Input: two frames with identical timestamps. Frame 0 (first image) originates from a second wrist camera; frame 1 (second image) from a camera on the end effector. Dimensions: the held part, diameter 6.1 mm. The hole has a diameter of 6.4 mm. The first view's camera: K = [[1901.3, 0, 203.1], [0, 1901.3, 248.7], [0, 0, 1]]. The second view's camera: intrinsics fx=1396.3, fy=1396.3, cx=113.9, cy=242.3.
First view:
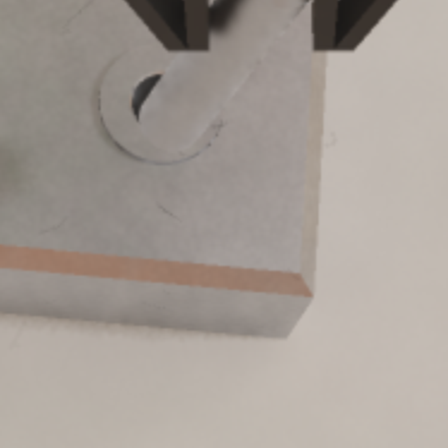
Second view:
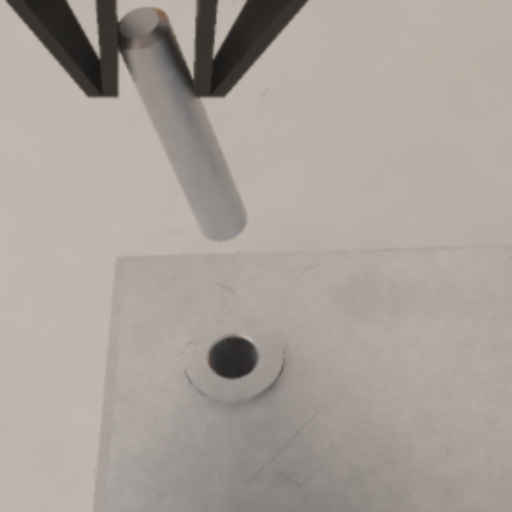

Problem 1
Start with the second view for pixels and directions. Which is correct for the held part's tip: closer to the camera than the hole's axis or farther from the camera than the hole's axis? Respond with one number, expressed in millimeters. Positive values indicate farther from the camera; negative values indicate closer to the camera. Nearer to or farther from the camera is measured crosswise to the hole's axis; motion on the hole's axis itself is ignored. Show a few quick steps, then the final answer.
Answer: The second view: tip at [225, 225], hole at [233, 356]
The first view: tip at [168, 124], hole at [162, 101]
Let g be the gap along the axis, d the offset away from the second view's camera, and s the offset to the right in the second view
s ≈ 1.7 mm
In the second view it looks 16.2 mm out along the axis: 0.53 g + 0.85 d - 0.01 s = 16.2
In the first view it looks -1.9 mm out along the axis: 0.36 g - 0.89 d - 0.3 s = -1.9
Solving: g = 17.0 mm, d = 8.5 mm
So: +8.5

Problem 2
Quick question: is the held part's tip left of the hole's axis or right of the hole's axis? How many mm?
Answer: 1.7 mm right
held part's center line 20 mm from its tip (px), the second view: [182, 125]
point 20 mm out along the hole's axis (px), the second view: [218, 269]
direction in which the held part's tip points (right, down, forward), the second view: [0.31, 0.56, 0.77]
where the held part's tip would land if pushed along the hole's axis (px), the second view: [237, 301]
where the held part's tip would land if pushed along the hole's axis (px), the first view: [153, 179]
